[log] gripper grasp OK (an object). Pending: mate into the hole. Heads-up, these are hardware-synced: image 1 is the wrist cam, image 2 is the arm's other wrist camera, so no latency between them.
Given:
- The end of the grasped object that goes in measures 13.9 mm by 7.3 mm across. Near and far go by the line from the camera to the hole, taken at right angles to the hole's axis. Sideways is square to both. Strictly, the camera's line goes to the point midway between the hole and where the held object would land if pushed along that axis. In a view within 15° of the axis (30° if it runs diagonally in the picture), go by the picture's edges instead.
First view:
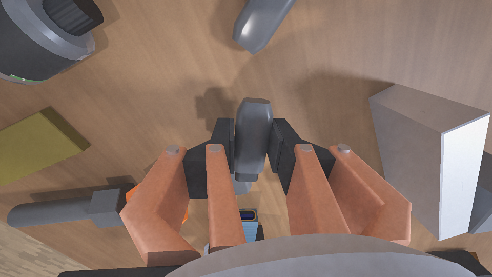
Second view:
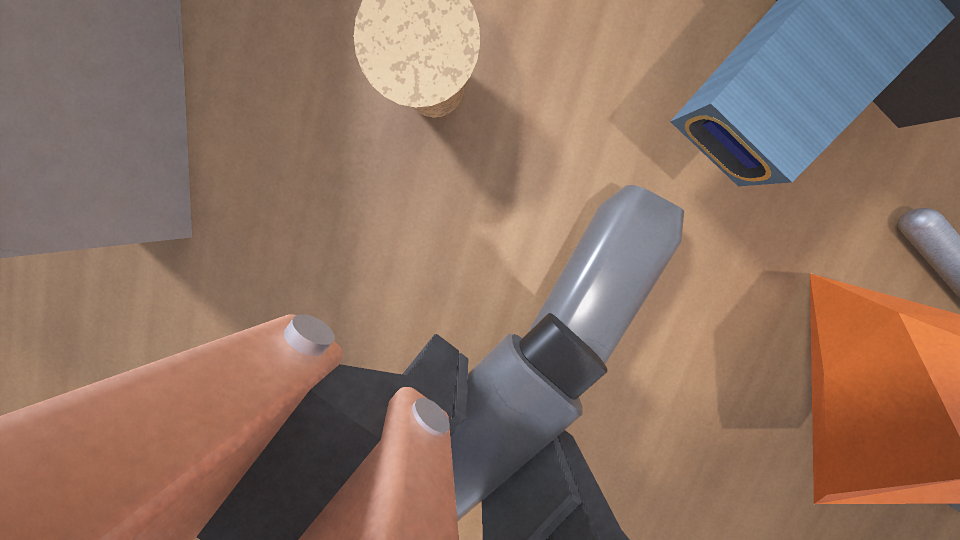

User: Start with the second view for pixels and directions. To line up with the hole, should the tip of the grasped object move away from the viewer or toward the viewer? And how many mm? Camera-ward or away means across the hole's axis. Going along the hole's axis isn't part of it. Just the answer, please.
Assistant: 1.9 mm away
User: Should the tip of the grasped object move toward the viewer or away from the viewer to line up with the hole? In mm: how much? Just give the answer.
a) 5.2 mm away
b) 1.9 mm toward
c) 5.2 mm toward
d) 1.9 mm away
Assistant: d
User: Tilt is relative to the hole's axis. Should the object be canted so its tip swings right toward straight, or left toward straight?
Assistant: Left
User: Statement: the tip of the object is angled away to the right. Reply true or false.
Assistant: true
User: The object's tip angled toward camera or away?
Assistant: toward
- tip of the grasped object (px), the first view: (246, 178)
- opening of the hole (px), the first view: (245, 215)
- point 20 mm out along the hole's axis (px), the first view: (247, 196)
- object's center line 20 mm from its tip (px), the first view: (249, 149)
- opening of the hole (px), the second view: (726, 149)
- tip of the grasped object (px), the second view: (578, 340)
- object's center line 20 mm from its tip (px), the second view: (500, 412)
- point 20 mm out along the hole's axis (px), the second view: (640, 241)
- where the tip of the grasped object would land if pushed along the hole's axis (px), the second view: (752, 157)
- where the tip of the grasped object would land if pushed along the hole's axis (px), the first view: (242, 219)
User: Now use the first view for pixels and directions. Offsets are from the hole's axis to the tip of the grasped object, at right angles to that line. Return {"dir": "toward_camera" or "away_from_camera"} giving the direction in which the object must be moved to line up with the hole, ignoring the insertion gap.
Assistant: {"dir": "away_from_camera"}
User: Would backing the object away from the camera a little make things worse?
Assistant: No
